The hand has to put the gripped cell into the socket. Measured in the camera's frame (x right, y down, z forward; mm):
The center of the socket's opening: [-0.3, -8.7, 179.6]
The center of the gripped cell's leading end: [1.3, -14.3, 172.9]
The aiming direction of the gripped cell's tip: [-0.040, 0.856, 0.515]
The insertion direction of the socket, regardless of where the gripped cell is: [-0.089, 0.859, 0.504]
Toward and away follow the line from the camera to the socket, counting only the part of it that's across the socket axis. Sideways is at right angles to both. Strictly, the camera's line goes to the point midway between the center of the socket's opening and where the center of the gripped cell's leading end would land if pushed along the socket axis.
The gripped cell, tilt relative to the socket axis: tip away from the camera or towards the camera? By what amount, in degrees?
1° away
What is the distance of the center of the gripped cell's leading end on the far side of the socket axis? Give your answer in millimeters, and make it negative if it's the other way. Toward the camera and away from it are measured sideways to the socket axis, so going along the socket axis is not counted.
-2.9
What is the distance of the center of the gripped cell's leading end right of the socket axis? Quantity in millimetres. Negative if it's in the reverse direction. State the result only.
1.0
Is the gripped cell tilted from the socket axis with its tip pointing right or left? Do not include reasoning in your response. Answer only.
right
